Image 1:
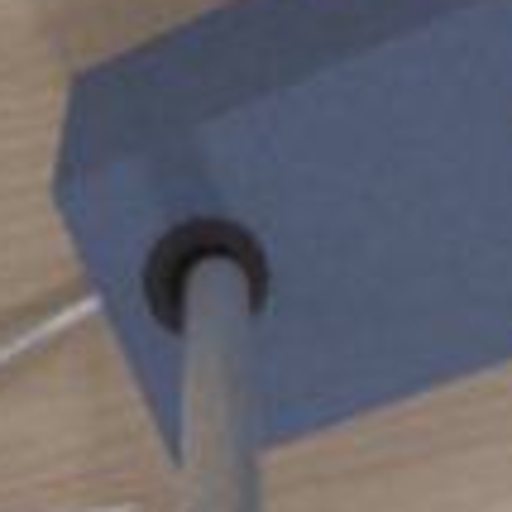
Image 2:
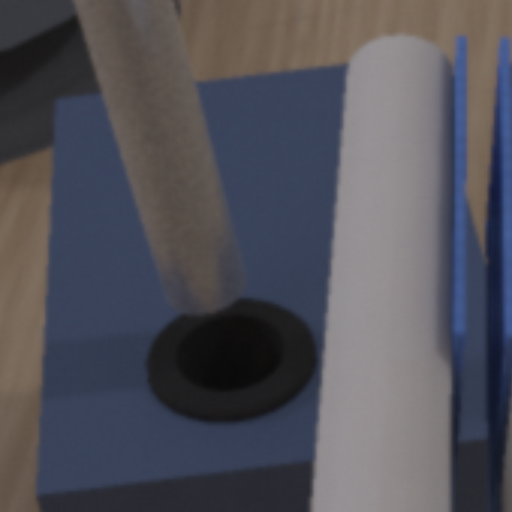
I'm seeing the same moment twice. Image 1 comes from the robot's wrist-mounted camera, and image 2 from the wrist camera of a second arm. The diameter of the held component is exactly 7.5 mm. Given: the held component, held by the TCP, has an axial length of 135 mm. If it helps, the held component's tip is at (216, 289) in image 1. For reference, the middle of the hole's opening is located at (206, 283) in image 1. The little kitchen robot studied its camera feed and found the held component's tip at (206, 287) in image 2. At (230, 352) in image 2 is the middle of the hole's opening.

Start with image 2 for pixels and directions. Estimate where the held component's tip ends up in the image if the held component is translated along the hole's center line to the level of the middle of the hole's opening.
(214, 339)

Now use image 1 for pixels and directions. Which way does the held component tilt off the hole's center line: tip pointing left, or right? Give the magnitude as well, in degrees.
0 deg

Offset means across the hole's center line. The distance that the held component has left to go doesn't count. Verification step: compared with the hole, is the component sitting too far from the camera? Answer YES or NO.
NO

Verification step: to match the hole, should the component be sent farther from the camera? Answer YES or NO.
YES

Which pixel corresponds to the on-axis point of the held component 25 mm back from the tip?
(218, 360)

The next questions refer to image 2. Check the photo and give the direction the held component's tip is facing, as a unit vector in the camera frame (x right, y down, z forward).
[0.19, 0.79, 0.58]

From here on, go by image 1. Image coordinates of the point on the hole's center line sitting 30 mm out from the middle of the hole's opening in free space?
(205, 394)

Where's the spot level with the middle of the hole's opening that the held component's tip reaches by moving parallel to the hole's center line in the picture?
(216, 267)

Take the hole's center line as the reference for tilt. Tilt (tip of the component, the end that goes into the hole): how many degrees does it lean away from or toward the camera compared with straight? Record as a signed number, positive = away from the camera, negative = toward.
6°

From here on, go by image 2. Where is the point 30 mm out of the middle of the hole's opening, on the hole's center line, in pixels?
(188, 78)

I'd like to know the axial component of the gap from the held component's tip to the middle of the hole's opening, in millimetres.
6.4

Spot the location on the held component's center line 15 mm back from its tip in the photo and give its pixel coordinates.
(167, 151)
